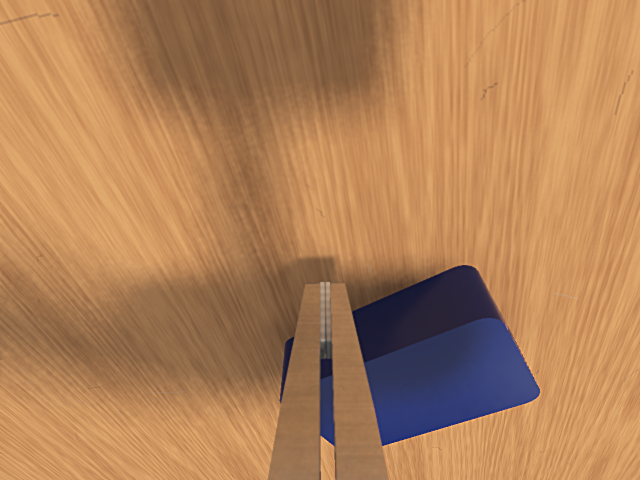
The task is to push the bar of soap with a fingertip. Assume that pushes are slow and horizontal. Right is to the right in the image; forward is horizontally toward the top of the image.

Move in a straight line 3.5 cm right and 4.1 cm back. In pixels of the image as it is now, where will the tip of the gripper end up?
[425, 375]

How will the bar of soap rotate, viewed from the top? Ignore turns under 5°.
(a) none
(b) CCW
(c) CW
c

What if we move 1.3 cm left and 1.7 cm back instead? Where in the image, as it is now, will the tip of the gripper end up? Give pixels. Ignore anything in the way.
[283, 330]
